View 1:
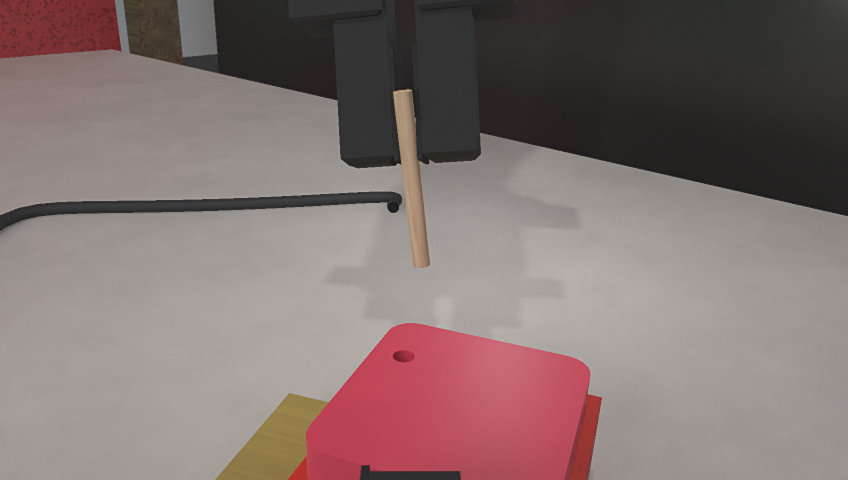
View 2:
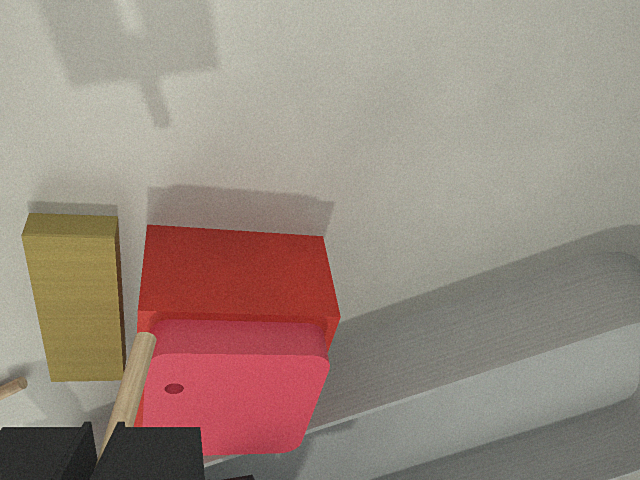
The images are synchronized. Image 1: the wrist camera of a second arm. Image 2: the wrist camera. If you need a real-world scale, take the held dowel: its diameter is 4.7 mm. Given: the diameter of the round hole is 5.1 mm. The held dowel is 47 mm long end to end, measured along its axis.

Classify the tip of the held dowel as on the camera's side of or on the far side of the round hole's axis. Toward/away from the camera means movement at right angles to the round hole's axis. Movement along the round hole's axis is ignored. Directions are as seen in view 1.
far side
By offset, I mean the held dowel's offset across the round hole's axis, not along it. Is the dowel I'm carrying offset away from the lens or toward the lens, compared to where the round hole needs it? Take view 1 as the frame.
It's offset away from the lens.
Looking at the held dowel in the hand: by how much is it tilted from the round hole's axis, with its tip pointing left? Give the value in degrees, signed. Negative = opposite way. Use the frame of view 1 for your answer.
-8
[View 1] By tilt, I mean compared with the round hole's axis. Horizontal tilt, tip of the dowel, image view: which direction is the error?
Right
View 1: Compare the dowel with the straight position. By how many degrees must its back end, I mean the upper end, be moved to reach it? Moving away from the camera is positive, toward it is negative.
-3°
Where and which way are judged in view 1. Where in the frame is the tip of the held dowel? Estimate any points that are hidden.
(421, 264)
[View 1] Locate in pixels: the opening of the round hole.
(403, 356)
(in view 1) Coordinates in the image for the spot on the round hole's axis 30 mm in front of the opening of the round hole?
(407, 236)
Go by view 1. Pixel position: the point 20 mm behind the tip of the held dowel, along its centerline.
(413, 194)
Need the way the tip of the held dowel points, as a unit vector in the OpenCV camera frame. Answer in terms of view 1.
[0.10, 0.94, 0.34]
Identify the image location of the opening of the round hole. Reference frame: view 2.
(174, 388)
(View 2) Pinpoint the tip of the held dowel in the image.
(145, 338)
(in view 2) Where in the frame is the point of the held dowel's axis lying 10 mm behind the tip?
(134, 376)
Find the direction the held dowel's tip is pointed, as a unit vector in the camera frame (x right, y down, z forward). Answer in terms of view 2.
[0.00, -0.64, 0.76]
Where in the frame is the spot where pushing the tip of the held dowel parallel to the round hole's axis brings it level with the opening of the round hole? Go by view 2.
(148, 310)
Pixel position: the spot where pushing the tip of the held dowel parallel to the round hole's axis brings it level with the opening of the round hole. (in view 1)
(420, 292)
